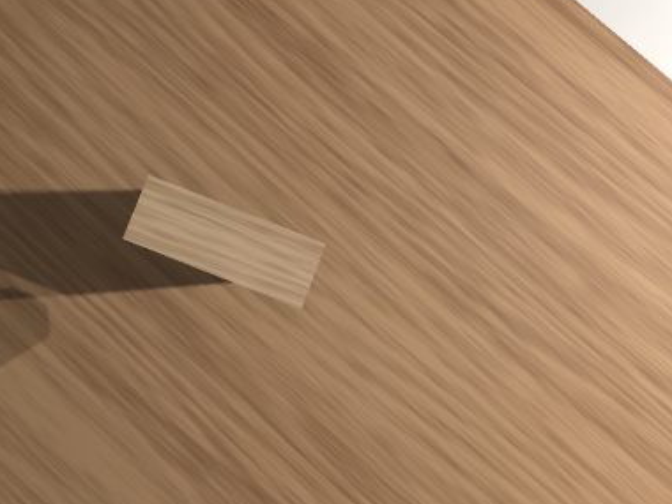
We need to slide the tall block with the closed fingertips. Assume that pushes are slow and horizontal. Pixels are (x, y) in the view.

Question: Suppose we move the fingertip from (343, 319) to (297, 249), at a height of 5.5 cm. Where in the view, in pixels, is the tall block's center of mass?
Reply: (229, 236)

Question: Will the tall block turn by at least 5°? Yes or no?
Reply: Yes
